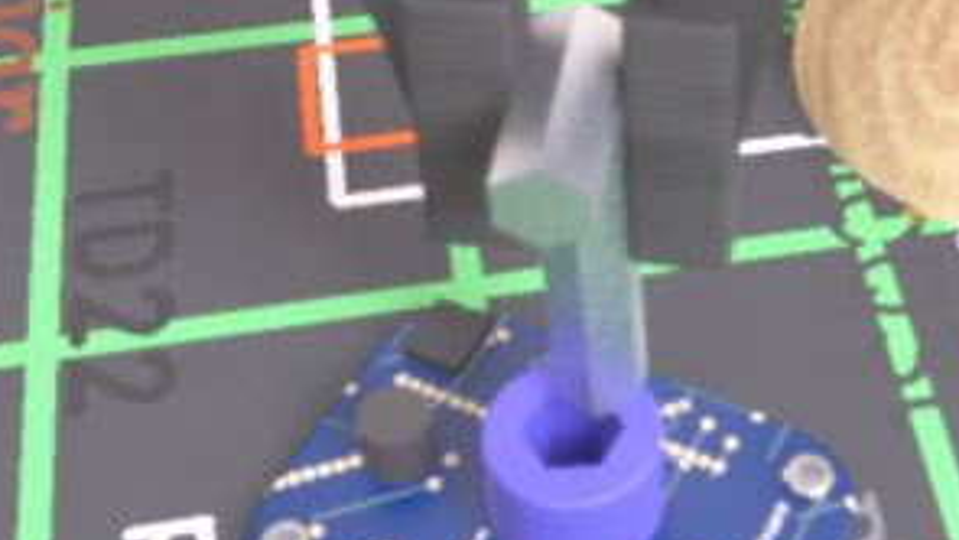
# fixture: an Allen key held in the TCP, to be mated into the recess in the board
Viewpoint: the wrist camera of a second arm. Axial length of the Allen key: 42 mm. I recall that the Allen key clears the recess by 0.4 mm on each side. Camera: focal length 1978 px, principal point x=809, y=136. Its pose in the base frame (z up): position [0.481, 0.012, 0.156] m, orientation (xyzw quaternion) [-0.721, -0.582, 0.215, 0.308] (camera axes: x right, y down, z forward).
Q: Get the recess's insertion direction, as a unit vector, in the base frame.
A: [0.00, 0.00, -1.00]

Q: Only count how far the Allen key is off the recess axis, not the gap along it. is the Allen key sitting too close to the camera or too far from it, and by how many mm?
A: too far from the camera, 4.5 mm

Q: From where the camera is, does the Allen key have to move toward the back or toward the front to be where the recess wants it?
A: front

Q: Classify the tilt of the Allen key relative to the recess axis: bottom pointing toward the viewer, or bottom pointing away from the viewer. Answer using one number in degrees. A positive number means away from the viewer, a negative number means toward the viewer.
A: 0

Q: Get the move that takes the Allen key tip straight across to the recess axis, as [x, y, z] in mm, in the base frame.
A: [4.2, -3.4, 0.0]

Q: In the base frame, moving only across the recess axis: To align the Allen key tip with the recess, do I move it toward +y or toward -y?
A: -y

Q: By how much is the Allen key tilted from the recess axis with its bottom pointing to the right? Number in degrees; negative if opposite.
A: 2

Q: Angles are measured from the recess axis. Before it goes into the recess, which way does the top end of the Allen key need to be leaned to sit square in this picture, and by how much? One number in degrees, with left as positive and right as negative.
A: -2°

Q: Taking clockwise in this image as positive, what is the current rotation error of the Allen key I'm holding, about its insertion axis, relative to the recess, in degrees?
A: -18°

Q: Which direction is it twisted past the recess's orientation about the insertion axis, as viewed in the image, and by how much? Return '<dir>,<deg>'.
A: counterclockwise,18
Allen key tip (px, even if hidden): x=602, y=383
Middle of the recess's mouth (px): x=572, y=429
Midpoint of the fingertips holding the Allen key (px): x=585, y=226
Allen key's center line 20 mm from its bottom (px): x=588, y=235
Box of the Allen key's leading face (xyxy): [565, 352, 640, 414]
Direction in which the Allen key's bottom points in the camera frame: [-0.02, 0.69, 0.72]
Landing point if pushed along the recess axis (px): x=602, y=385
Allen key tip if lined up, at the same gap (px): x=572, y=427
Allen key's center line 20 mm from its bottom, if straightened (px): x=596, y=235
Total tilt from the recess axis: 2°
